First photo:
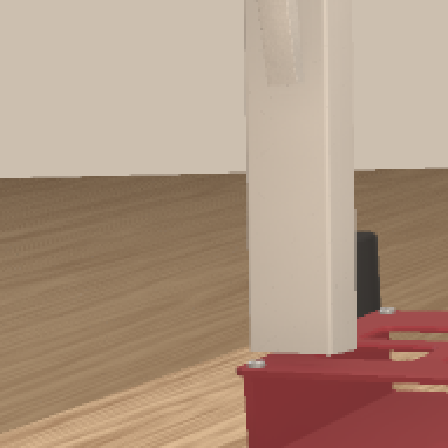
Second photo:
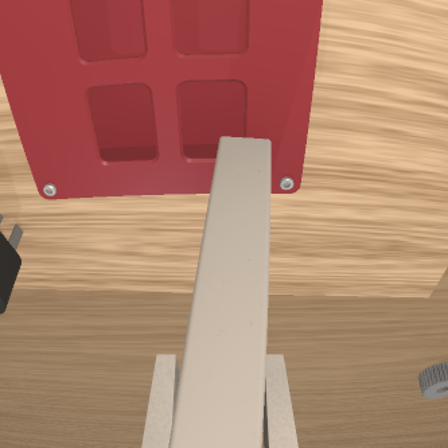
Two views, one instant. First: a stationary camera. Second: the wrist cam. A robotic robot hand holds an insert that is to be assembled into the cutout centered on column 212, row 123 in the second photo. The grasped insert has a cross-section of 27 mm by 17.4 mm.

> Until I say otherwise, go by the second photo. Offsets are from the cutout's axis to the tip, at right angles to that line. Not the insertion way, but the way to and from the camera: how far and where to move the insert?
18.4 mm closer to the camera
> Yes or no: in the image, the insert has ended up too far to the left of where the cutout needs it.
No
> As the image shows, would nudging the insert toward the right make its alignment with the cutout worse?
Yes
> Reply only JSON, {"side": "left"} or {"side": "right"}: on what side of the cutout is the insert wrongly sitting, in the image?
{"side": "right"}
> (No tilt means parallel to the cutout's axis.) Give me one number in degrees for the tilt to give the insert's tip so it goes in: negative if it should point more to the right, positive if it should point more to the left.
+5.3°
